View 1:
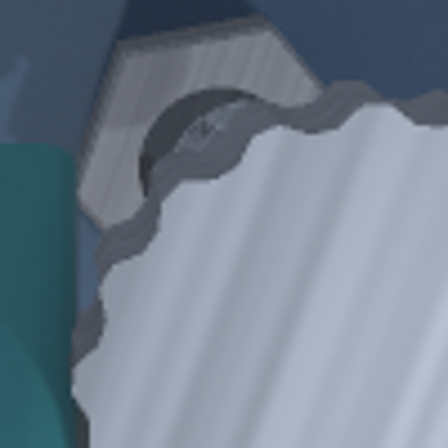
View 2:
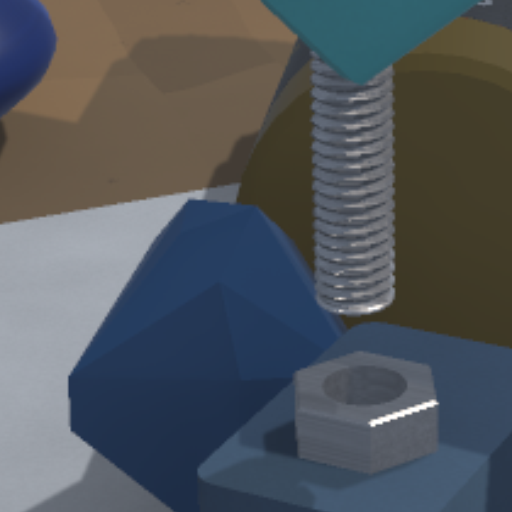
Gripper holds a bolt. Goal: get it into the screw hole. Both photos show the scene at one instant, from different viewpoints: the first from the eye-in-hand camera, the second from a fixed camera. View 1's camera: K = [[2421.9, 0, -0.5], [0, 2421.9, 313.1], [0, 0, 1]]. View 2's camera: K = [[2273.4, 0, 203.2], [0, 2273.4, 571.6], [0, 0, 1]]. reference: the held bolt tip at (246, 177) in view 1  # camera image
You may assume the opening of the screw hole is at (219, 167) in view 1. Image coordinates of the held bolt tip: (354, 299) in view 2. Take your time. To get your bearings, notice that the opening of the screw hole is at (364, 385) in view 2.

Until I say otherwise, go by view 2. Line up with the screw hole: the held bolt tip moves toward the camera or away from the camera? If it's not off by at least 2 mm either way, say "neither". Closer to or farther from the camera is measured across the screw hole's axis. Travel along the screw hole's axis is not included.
neither

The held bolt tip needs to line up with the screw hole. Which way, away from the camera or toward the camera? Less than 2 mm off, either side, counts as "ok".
ok

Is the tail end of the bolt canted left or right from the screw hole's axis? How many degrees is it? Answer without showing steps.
0°

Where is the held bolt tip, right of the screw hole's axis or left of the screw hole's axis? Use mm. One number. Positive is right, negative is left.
-1.1

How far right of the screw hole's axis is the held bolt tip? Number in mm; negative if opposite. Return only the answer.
-1.1
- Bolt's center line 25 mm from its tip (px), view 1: (290, 253)
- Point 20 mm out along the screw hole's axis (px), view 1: (245, 220)
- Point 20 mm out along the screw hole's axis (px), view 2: (363, 239)
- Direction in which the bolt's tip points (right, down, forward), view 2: [0.05, 0.85, 0.53]
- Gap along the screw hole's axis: 11.5 mm
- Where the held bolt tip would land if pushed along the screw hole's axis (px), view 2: (356, 382)
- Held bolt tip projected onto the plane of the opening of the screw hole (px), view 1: (231, 150)
